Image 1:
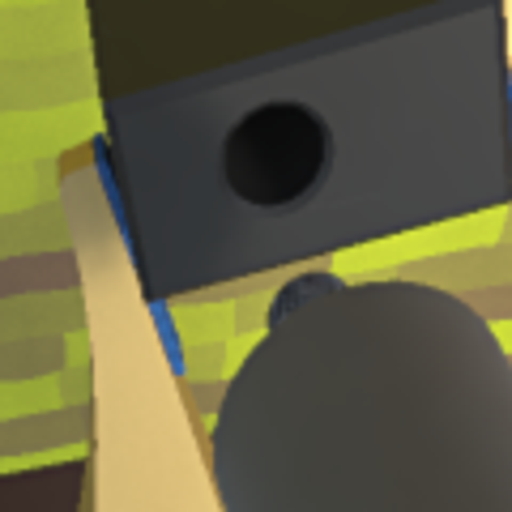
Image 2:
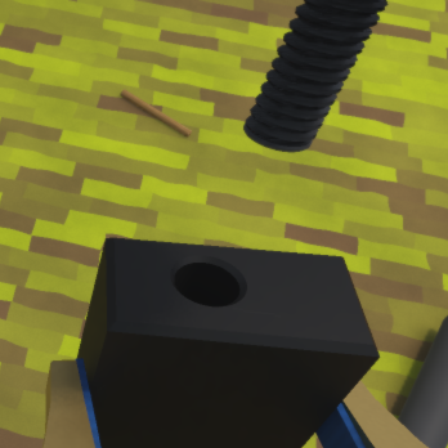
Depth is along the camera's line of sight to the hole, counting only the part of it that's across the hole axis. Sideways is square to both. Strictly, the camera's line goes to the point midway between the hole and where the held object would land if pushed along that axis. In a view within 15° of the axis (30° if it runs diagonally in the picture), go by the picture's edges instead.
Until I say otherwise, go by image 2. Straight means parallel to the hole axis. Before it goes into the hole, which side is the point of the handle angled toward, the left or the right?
It's angled toward the left.

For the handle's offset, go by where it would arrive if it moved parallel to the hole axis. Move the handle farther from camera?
Yes

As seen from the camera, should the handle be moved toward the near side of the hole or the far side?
far

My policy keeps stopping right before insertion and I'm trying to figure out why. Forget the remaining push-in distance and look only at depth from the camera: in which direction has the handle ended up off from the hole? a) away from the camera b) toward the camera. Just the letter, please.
b

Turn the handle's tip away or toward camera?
away

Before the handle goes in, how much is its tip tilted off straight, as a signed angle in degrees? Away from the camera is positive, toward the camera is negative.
-6°

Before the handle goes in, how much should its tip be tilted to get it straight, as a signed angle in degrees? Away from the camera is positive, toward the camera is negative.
+6°
